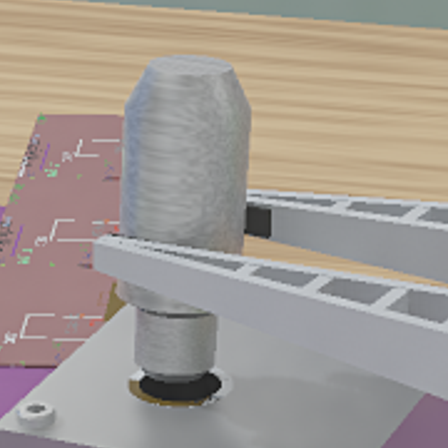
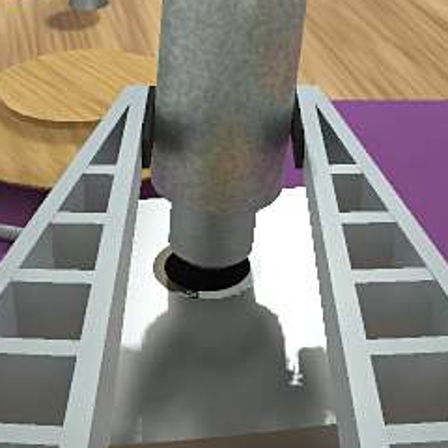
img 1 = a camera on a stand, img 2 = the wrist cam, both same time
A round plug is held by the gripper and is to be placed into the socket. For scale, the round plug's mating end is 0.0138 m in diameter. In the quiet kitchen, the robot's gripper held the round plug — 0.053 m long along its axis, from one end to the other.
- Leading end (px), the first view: (173, 372)
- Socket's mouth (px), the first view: (180, 384)
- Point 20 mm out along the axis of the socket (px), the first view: (180, 274)
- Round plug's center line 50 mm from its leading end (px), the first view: (189, 82)
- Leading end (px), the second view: (209, 252)
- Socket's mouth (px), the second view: (207, 266)
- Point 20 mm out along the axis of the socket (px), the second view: (204, 160)
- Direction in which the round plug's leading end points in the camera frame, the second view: [-0.10, 0.94, 0.33]
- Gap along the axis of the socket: 2 mm
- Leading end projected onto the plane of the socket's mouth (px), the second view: (209, 260)
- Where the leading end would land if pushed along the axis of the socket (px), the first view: (173, 381)
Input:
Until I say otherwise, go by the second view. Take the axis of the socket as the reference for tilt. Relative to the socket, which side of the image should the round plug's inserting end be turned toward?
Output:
Right
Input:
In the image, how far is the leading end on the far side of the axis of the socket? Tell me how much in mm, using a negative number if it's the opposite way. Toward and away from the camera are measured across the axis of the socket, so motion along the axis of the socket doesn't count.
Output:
+1
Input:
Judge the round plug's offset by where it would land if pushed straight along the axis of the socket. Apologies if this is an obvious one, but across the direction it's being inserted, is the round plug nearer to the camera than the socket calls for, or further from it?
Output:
further
